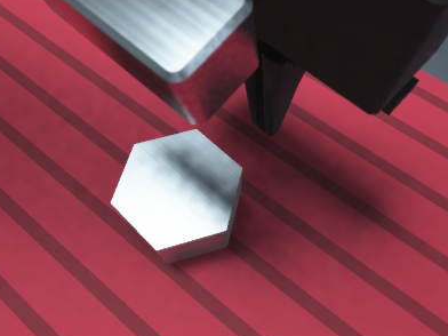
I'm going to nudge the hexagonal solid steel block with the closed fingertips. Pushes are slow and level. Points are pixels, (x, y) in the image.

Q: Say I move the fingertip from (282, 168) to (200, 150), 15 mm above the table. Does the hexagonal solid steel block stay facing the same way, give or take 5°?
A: No.
